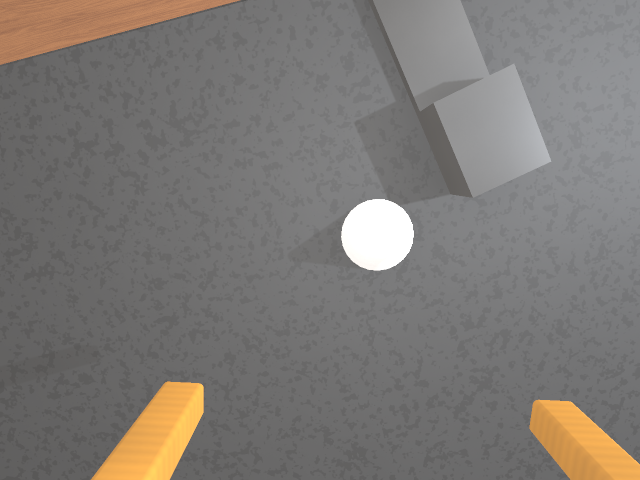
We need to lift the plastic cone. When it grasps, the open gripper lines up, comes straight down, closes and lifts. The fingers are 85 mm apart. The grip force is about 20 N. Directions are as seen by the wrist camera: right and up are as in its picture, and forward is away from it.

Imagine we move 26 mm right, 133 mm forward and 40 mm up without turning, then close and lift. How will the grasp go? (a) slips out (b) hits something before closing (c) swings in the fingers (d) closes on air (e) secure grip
e

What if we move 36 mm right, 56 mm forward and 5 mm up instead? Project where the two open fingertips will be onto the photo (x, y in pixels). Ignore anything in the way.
[334, 329] and [547, 340]

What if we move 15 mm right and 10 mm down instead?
[261, 439] and [587, 454]

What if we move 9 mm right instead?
[239, 398] and [565, 414]

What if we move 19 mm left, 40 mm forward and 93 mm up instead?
[182, 96] and [418, 107]

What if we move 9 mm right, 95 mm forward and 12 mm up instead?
[278, 299] and [449, 307]

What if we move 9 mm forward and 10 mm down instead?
[213, 422] and [514, 437]

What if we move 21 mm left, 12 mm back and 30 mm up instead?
[97, 288] and [465, 306]

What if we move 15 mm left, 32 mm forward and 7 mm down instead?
[186, 383] and [436, 395]
